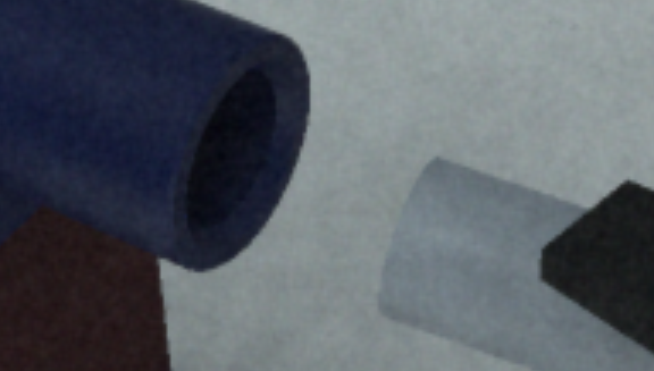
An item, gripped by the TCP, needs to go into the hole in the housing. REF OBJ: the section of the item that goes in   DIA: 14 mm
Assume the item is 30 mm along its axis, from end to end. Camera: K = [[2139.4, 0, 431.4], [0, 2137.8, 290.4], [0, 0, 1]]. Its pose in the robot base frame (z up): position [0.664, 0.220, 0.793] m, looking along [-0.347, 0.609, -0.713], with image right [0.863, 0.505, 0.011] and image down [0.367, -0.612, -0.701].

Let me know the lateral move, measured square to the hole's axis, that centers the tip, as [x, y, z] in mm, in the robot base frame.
[0.0, 0.7, 0.6]
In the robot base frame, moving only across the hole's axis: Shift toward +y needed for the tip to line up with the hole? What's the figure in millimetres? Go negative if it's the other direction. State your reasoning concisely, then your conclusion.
Move toward the bottom of the picture ≈ -0.9 mm, along [0.00, -0.75, -0.67]
Move away from the viewer ≈ 0.1 mm, along [0.00, 0.67, -0.75]
y: -0.9 × -0.75 + 0.1 × 0.67 = 0.7 mm
Answer: 0.7
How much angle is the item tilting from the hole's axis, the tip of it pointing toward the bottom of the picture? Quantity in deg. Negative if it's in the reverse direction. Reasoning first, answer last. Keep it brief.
Tip at (411, 237)
10 mm back along its center line: (524, 276)
If it were straight, that would be at (517, 281)
The difference has a component of 6.9 px toward the top of the picture
At about 12.27 px/mm, that's 6.9 / 12.27 = 0.6 mm
Its tail end leans asin(0.6 / 10) = 3° that way, so its tip points toward the bottom of the picture
Answer: 3
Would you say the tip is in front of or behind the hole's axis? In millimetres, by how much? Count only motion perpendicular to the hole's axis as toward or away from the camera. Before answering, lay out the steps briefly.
Tip at (411, 237), hole at (244, 155)
Gap along the axis ≈ 17.0 mm
Pushed straight in, it lands at (240, 165)
Its miss has a component of 0.3 px toward the viewer
Scale that way ≈ 5.21 px/mm
Offset = 0.3 / 5.21 = 0.1 mm
Answer: in front, 0.1 mm
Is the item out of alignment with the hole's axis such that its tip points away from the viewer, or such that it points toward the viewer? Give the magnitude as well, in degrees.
toward, 9°
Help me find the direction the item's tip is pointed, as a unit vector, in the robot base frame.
[-0.99, -0.15, 0.08]
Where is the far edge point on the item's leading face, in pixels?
(427, 244)
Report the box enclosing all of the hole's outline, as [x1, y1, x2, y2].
[196, 76, 290, 233]
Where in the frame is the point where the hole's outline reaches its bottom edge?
(212, 233)
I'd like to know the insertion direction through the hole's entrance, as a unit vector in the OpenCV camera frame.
[-0.86, -0.37, 0.35]
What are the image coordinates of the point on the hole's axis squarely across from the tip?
(416, 226)
